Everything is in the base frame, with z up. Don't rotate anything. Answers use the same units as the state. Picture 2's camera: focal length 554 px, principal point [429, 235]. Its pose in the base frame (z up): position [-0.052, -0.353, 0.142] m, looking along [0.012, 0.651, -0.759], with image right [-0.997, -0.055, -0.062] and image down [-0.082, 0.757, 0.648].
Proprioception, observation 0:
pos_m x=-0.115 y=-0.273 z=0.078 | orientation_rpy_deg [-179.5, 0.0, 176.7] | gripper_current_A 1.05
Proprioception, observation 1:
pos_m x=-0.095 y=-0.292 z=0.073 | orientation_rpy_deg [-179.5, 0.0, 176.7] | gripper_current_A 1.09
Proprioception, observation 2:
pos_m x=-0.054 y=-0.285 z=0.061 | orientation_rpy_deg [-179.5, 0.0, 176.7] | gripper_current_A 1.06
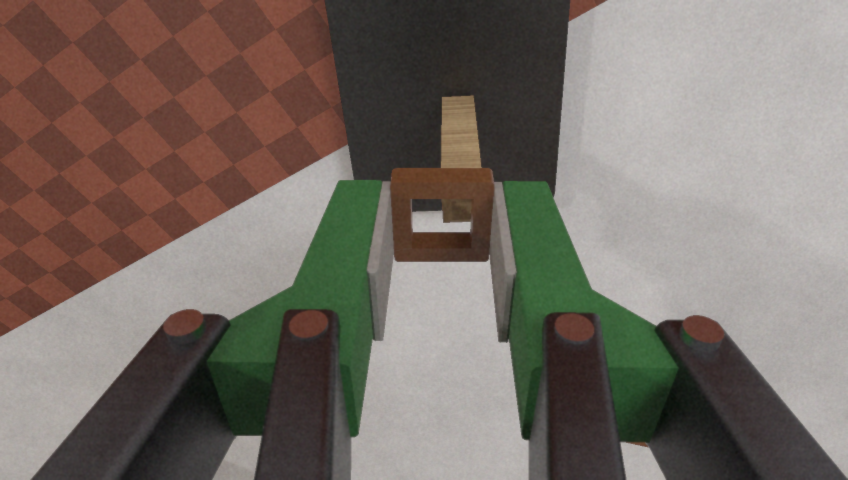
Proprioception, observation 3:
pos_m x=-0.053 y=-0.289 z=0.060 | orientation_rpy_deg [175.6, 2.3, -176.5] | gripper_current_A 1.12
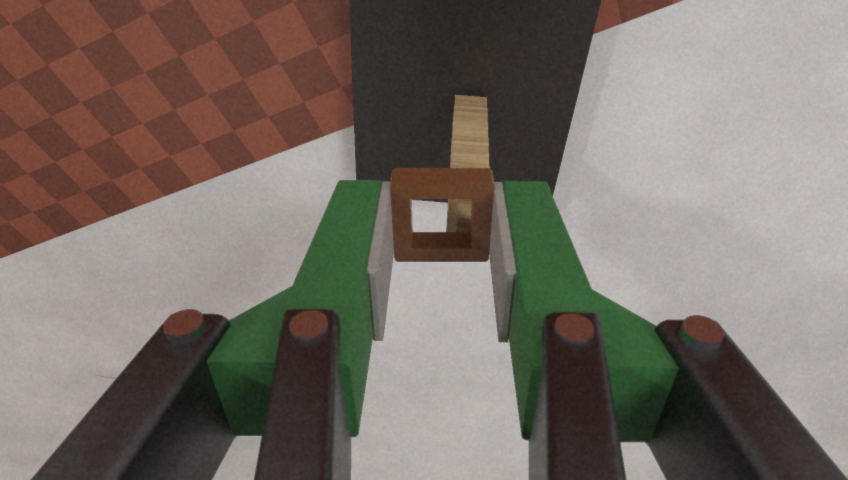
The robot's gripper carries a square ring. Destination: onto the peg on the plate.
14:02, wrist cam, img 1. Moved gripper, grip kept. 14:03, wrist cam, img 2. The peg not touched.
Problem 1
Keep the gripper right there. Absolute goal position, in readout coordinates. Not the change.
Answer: x=-0.053 y=-0.289 z=0.060

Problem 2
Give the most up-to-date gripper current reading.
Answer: 1.12 A
